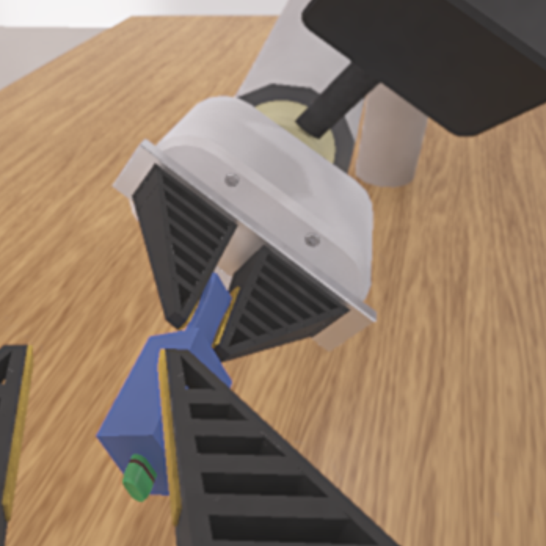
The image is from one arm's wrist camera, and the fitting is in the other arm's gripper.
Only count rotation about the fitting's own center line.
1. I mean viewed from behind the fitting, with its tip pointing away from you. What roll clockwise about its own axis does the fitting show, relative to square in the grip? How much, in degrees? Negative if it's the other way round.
-27

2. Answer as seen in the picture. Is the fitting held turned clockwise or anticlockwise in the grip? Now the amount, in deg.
27° clockwise

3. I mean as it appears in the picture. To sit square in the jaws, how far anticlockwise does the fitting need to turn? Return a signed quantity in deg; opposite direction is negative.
27

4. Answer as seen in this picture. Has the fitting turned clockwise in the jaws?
yes
